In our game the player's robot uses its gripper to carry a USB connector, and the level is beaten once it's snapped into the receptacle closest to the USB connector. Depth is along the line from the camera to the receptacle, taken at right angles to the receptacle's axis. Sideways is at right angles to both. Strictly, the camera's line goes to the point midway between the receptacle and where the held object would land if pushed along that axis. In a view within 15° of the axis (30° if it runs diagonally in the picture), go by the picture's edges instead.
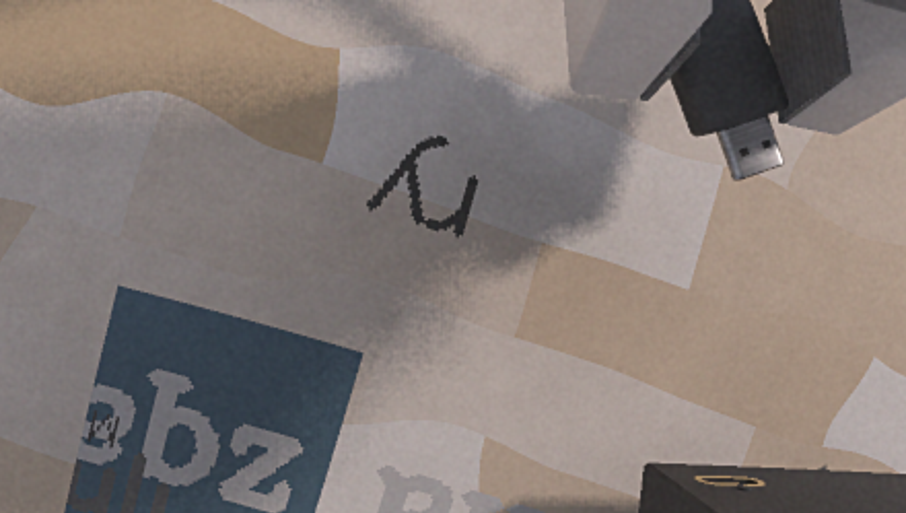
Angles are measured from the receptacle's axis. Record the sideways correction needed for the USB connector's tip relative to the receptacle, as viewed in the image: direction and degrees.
Left, 21°
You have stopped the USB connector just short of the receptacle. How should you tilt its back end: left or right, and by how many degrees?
Right, 21°
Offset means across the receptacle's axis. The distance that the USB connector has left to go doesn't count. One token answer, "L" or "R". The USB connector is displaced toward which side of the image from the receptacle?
R
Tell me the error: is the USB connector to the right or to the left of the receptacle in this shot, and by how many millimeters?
To the right, 1 millimeter
